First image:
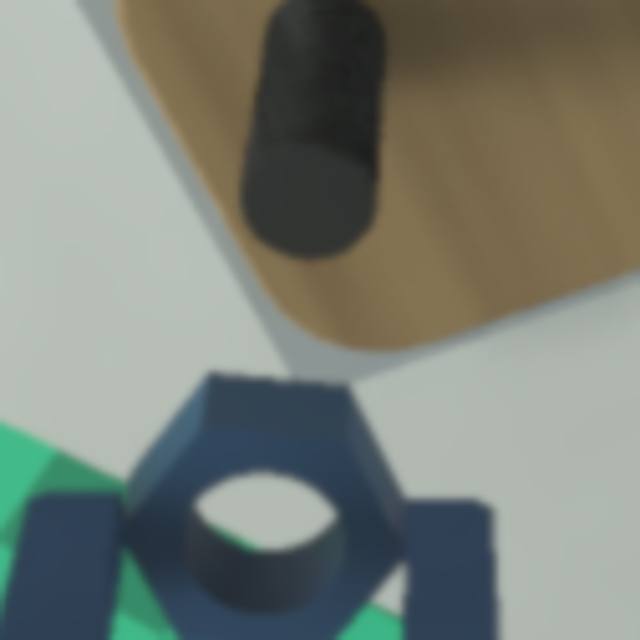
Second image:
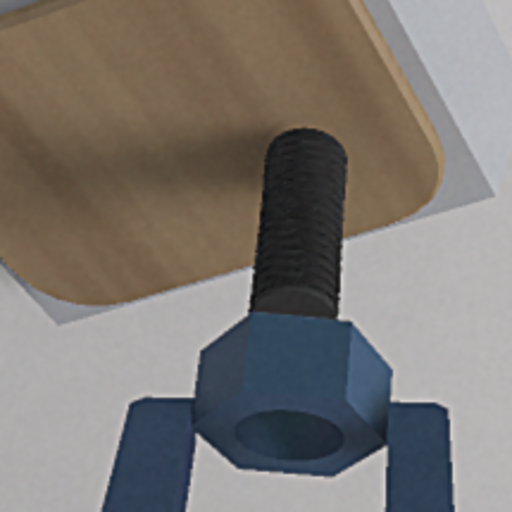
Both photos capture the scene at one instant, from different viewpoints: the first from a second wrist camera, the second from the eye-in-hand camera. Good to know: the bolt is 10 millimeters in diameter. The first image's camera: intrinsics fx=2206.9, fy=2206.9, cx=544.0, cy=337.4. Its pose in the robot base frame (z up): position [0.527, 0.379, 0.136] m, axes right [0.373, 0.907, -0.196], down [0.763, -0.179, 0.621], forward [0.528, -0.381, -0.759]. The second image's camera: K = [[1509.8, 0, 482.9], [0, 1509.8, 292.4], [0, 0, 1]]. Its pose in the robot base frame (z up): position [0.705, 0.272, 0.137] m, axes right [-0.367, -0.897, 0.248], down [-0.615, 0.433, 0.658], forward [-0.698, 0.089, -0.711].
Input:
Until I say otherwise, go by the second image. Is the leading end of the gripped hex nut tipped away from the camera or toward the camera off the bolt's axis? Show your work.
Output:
Leading end at [297, 357]
10 mm back along its center line: [288, 450]
If it were straight, that would be at [290, 441]
The difference has a component of 10.3 px away from the camera
At about 6.39 px/mm, that's 10.3 / 6.39 = 1.6 mm
Its back end leans asin(1.6 / 10) = 9° that way, so its leading end points toward the camera
=> Toward
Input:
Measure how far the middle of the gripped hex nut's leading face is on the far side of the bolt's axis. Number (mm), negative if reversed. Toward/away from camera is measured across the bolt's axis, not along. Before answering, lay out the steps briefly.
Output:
The second image: leading end at [297, 357], bolt at [293, 318]
The first image: leading end at [268, 482], bolt at [307, 204]
Let g be the gap along the axis, d the offset away from the second image's camera, and s the offset to the right in the second image
s ≈ 0.7 mm
In the second image it looks 3.7 mm out along the axis: 0.76 g + 0.65 d = 3.7
In the first image it looks 18.8 mm out along the axis: 0.51 g - 0.86 d + 0.02 s = 18.8
Solving: g = 15.6 mm, d = -12.6 mm
=> -12.6
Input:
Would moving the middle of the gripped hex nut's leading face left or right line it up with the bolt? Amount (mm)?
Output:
Left, 0.7 mm
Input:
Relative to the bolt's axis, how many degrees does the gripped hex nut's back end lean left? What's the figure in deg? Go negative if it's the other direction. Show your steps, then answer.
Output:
Leading end at [297, 357]
10 mm back along its center line: [288, 450]
If it were straight, that would be at [290, 441]
The difference has a component of 1.9 px left
At about 10.91 px/mm, that's 1.9 / 10.91 = 0.2 mm
Its back end leans asin(0.2 / 10) = 1° that way, so its leading end points right
=> +1
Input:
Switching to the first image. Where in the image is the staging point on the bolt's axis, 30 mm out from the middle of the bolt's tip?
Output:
[278, 463]
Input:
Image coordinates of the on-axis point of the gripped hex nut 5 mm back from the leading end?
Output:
[265, 519]
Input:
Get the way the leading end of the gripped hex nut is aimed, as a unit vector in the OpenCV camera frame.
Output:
[-0.07, -0.42, 0.91]
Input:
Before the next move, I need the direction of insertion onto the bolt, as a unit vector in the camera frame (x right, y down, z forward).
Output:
[-0.03, -0.56, 0.83]
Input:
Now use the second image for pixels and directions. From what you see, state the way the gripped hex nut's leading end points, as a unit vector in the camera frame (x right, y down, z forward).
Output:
[0.02, -0.84, 0.54]
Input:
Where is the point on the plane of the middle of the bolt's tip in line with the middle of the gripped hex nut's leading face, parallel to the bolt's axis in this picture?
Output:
[306, 239]
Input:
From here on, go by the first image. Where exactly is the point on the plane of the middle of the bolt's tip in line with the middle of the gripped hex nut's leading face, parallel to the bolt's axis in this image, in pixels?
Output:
[284, 350]
